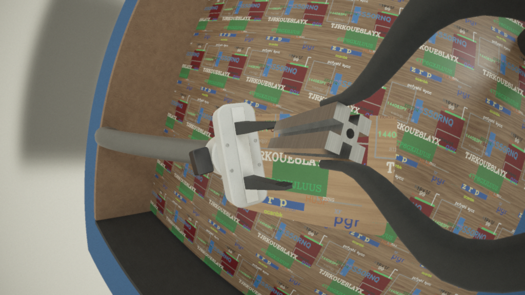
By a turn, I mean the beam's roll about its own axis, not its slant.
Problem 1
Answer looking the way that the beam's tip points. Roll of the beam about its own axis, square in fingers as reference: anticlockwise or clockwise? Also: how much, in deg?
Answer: 18 degrees clockwise
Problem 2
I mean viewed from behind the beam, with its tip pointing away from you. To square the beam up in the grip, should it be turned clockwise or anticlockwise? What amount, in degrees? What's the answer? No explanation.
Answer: 18 degrees anticlockwise
